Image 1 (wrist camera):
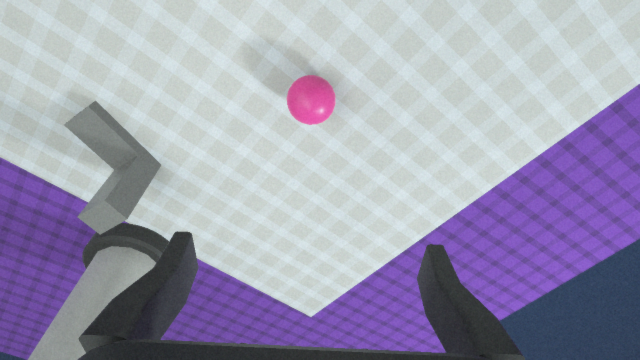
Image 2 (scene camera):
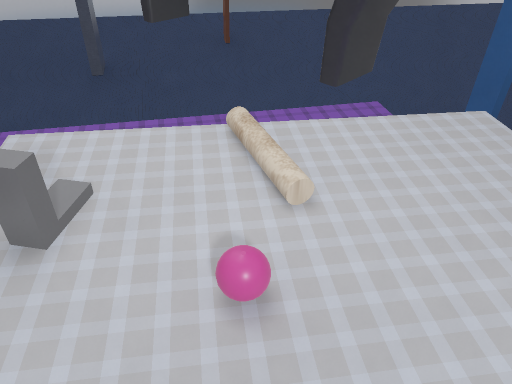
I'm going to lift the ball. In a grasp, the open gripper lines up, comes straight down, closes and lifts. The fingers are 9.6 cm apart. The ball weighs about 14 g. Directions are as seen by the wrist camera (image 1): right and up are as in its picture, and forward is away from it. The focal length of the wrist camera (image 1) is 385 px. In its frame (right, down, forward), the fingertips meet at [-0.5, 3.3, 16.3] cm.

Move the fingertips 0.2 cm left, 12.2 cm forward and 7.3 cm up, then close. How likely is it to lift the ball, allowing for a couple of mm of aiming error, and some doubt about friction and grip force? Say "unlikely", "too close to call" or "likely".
too close to call

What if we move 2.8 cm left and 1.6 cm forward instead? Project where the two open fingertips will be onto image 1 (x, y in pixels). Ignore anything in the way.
[146, 244] and [353, 255]

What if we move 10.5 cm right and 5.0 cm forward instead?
[414, 234] and [585, 243]

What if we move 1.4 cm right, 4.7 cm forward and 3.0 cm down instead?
[248, 290] and [423, 298]

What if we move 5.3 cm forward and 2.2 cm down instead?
[226, 273] and [396, 281]

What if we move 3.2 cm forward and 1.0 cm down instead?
[215, 260] and [405, 270]

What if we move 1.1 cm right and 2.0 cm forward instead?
[233, 243] and [433, 253]

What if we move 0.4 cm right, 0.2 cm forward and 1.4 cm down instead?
[207, 283] and [430, 294]
